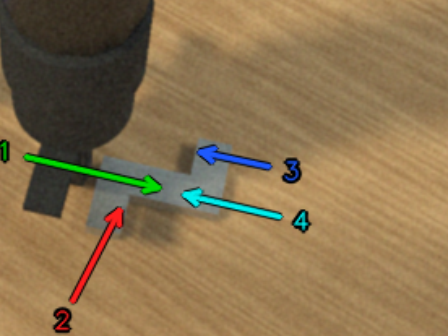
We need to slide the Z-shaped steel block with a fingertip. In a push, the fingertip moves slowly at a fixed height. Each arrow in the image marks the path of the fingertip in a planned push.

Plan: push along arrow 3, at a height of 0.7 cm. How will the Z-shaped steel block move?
It slides, and turns counterclockwise by about 15° (seen from above).
